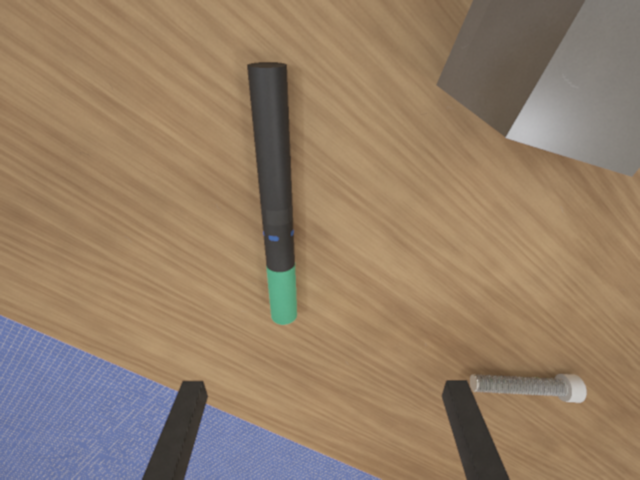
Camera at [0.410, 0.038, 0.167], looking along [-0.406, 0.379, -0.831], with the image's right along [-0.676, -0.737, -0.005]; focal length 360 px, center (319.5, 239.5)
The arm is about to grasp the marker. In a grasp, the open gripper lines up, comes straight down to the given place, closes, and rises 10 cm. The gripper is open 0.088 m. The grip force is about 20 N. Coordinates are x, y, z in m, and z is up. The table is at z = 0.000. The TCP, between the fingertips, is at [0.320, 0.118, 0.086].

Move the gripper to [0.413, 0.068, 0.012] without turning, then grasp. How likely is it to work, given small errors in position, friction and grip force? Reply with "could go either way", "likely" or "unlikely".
could go either way

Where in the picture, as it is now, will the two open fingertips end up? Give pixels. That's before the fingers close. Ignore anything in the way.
[144, 56] and [373, 53]

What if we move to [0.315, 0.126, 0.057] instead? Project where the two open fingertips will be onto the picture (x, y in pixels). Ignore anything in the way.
[222, 342] and [417, 342]

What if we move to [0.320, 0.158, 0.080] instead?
[152, 413] and [357, 413]

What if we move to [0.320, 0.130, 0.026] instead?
[222, 294] and [391, 293]
